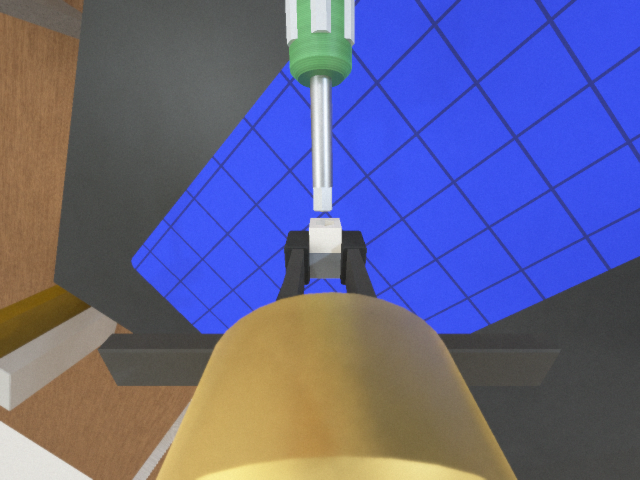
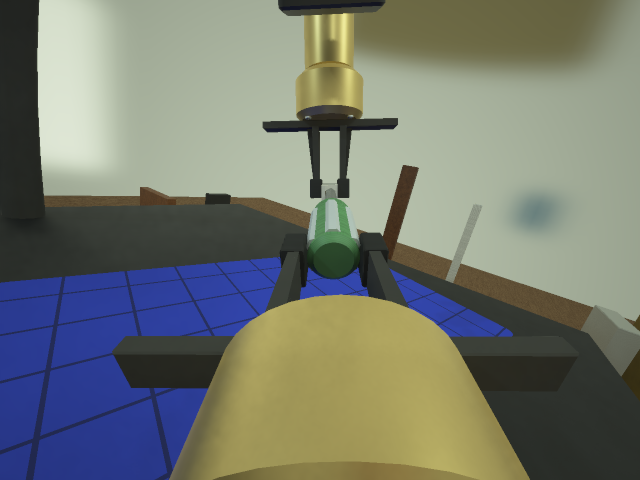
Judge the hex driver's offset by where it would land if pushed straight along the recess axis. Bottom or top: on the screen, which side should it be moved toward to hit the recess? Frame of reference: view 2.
bottom
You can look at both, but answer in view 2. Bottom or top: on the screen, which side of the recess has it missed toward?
top
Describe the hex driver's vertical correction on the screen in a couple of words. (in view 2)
Move it down
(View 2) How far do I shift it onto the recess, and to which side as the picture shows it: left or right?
0.9 mm to the left
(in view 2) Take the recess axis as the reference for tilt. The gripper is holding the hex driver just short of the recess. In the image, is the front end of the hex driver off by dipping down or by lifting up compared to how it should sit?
up
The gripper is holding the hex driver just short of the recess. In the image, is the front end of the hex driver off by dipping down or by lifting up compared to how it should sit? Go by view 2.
up
